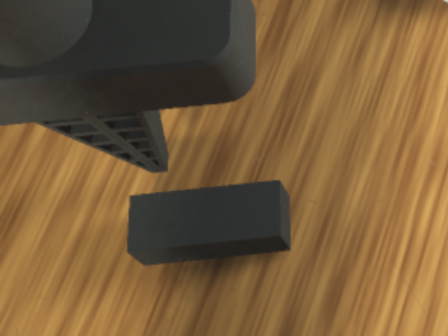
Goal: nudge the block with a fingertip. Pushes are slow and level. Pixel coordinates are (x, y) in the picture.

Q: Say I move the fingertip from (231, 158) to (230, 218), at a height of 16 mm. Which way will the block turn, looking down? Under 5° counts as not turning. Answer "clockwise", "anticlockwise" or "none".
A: clockwise
